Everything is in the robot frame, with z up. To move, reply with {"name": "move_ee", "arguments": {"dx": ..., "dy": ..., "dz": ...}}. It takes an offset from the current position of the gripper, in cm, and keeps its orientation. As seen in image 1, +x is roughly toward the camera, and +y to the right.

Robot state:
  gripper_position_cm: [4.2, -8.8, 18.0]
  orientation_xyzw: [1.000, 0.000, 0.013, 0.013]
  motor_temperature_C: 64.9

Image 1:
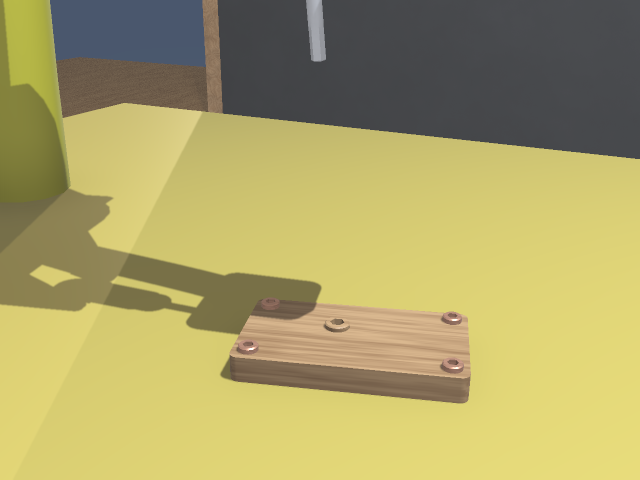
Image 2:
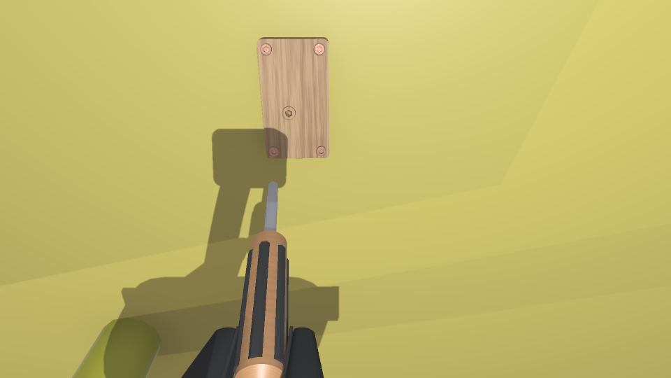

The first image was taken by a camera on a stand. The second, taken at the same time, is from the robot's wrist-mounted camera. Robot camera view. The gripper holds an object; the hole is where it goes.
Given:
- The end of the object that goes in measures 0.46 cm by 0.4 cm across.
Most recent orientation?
[1.000, 0.000, 0.013, 0.013]

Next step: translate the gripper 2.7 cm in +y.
{"name": "move_ee", "arguments": {"dx": 0.0, "dy": 2.7, "dz": 0.0}}
